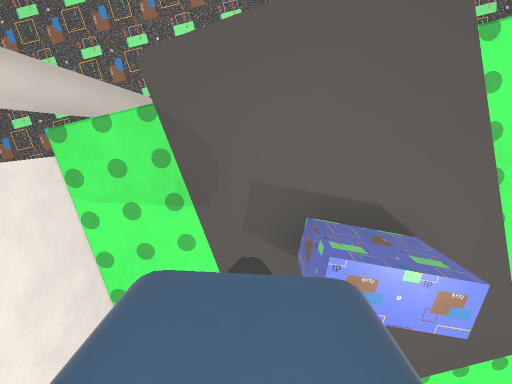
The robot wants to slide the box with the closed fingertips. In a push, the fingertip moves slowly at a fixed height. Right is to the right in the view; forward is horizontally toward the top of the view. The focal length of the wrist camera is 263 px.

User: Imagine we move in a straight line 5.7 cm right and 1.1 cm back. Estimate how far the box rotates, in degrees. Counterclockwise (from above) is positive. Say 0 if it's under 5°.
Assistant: 0

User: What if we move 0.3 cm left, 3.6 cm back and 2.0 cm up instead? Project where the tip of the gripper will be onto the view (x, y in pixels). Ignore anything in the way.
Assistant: (244, 332)
